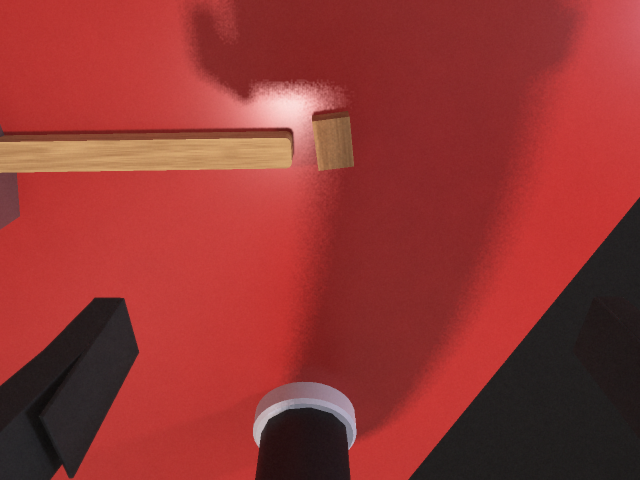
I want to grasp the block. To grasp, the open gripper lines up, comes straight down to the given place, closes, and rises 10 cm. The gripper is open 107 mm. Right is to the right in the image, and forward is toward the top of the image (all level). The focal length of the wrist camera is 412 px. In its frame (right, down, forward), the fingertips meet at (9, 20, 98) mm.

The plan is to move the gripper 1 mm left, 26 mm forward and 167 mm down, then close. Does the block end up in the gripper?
No.

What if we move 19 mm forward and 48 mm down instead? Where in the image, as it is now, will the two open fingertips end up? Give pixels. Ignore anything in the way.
(178, 177) and (515, 177)

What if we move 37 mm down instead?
(178, 248) and (516, 248)
